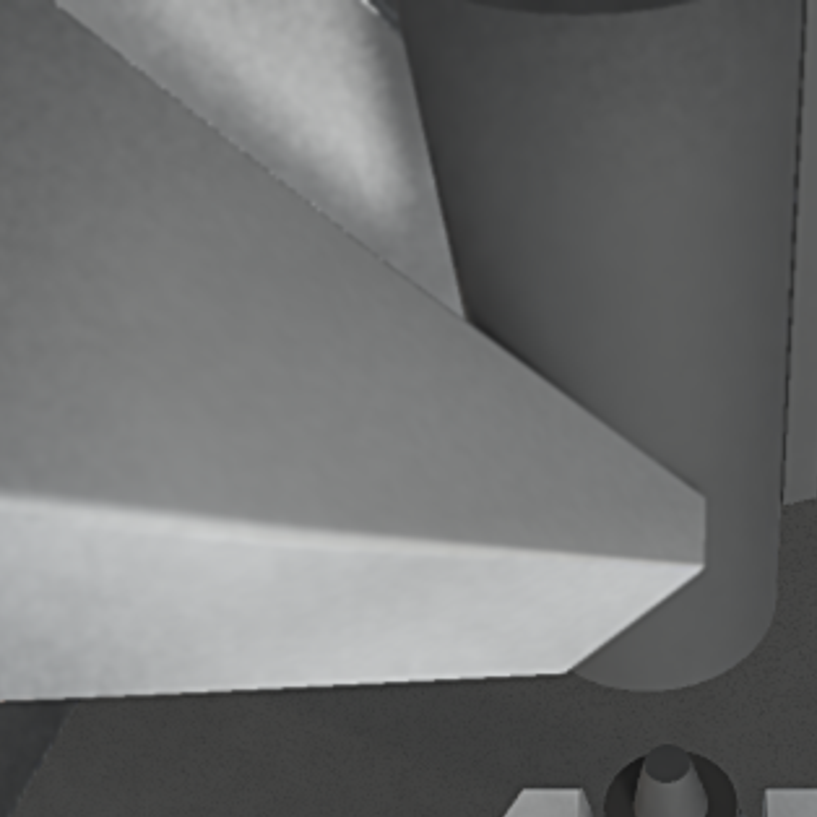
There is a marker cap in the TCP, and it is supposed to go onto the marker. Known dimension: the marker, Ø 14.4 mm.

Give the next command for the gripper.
It's lined up and straight, so push it straight on.
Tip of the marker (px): (667, 763)
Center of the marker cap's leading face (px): (653, 596)
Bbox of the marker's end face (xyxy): [643, 744, 690, 782]
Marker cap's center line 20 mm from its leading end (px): (633, 370)
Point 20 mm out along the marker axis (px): (654, 616)
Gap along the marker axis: 22.2 mm
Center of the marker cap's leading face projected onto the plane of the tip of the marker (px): (667, 763)
